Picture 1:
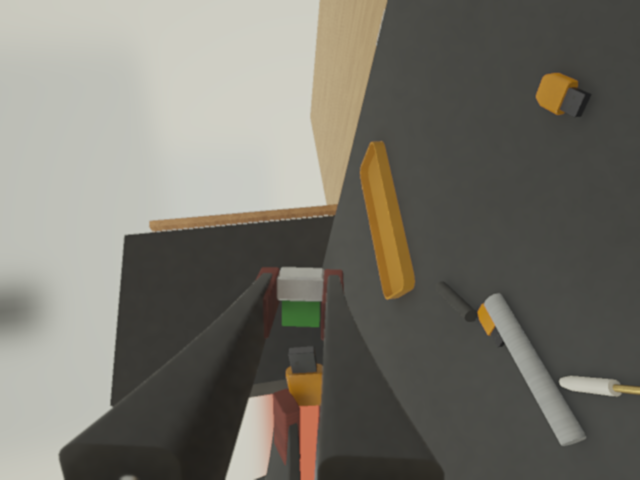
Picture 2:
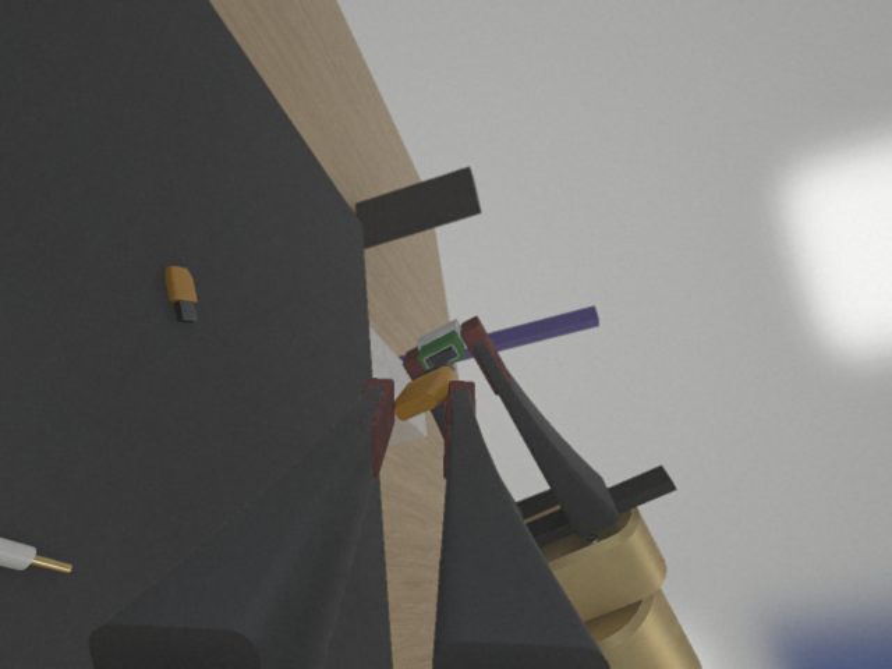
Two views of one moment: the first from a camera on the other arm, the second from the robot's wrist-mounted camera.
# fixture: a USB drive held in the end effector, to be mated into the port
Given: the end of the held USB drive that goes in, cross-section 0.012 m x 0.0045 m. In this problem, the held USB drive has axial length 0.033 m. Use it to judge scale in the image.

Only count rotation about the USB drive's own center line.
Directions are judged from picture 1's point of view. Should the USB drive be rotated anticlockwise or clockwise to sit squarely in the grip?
Anticlockwise

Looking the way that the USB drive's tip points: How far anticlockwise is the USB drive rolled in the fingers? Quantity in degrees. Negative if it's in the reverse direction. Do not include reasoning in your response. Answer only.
30.1

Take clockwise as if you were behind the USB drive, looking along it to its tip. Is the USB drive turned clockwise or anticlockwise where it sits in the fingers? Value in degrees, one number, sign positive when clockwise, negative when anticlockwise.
-30.1

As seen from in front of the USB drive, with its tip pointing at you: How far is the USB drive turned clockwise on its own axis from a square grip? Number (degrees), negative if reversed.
30.1
